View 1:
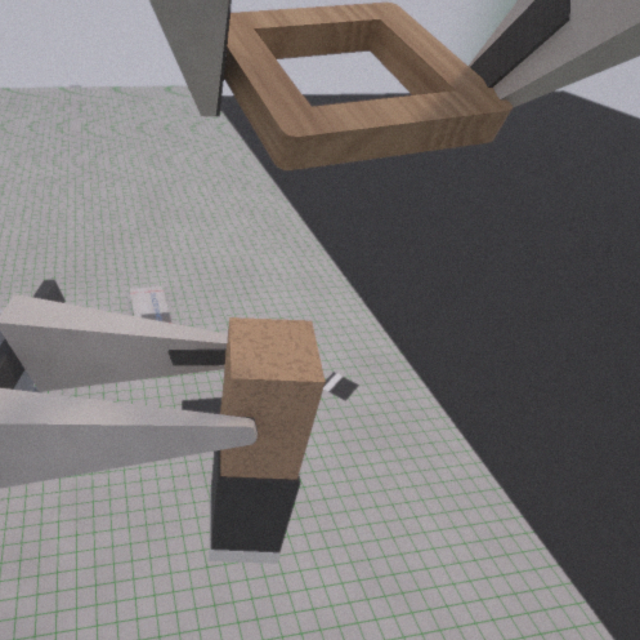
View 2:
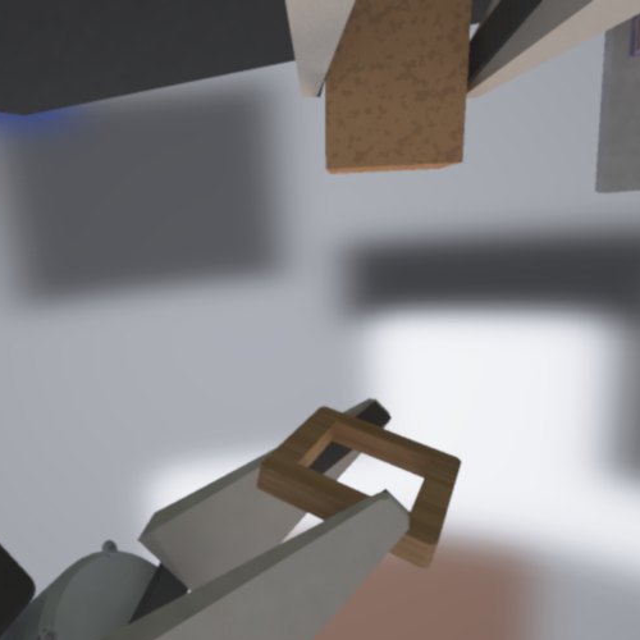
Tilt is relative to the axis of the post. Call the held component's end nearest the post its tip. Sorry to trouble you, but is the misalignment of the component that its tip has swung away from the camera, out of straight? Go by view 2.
No
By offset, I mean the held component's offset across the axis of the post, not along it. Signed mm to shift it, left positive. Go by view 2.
-3.0 mm
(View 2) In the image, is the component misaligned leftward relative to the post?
Yes
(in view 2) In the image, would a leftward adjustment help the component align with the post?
No
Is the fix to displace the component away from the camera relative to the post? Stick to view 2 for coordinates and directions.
No
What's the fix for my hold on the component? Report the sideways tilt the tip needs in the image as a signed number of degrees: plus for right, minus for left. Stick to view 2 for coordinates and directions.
-12°
